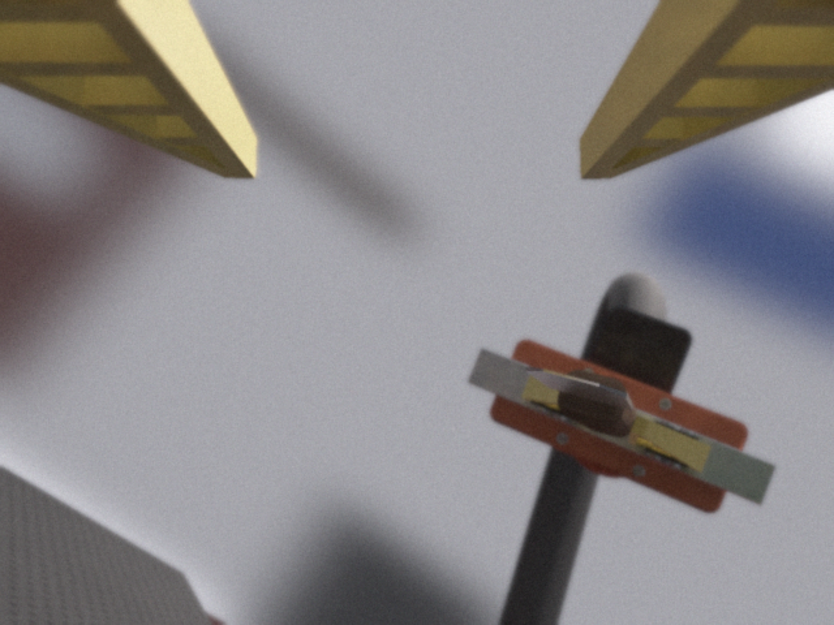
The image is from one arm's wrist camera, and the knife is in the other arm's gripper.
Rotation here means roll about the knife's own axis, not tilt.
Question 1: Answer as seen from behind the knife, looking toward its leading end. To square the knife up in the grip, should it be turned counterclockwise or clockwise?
counterclockwise

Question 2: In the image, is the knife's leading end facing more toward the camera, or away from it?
toward

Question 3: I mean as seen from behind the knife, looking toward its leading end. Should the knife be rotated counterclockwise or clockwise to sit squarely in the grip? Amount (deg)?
7° counterclockwise
